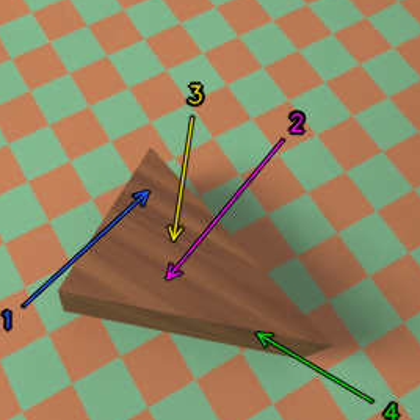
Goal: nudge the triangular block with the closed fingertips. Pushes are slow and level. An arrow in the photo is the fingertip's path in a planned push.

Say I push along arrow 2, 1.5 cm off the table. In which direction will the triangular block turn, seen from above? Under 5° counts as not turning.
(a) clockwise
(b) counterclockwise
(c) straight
c
